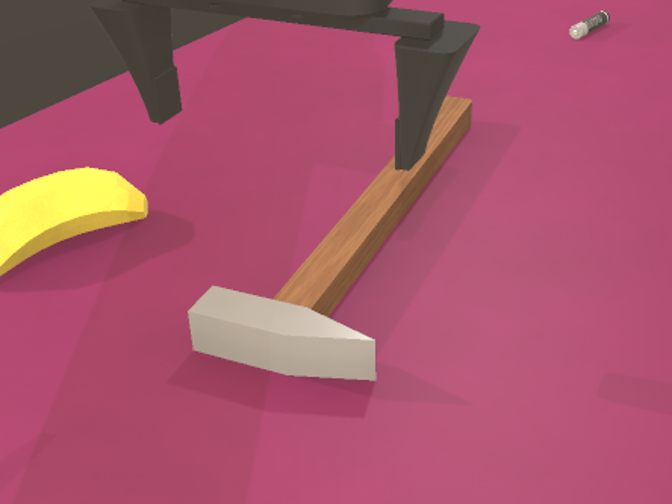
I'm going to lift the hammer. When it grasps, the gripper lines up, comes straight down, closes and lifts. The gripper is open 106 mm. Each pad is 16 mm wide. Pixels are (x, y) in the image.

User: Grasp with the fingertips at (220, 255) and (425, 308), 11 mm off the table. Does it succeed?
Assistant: Yes.
